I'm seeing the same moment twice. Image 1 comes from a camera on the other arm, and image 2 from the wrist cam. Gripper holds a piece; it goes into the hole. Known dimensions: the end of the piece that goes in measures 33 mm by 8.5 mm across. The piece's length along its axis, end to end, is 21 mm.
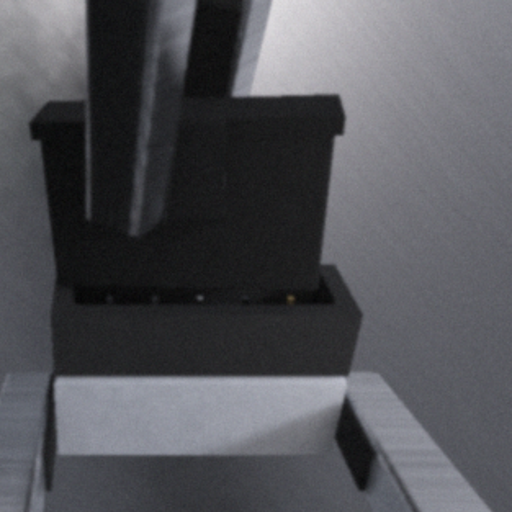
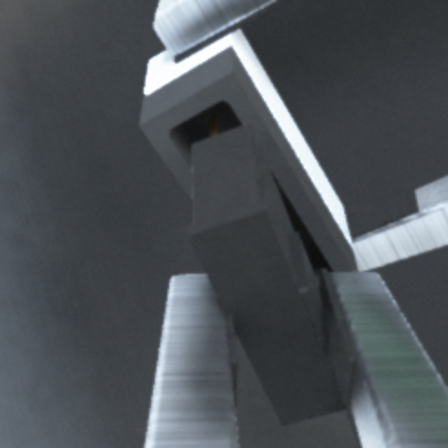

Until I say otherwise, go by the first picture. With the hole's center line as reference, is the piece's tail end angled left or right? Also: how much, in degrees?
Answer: Left, 4 degrees
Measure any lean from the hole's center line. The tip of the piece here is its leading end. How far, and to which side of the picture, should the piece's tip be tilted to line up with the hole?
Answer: 4° to the left
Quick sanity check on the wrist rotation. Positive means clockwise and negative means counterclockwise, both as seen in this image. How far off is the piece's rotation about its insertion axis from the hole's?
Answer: 10°
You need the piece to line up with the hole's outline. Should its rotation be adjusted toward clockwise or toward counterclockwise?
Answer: It should be adjusted toward counterclockwise.
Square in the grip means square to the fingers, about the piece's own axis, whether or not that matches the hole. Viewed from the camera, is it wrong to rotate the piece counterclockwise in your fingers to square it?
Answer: Yes
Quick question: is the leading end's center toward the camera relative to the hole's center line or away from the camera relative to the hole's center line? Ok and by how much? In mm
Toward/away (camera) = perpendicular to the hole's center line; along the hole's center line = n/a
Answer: Away, 0.5 mm
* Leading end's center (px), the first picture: (185,273)
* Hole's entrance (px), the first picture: (201,287)
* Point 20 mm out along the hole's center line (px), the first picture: (213,132)
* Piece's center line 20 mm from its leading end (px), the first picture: (184,116)
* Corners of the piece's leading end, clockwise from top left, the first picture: (70,257), (314,261), (318,292), (56,286)
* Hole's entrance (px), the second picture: (257,210)
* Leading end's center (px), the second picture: (260,229)
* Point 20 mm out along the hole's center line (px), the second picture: (265,297)
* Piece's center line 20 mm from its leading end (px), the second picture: (274,326)
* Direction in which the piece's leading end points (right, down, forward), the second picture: [0.00, -0.67, 0.75]
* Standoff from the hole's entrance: 1.7 mm
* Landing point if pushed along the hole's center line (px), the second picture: (260,223)
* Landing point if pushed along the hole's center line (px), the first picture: (185,285)
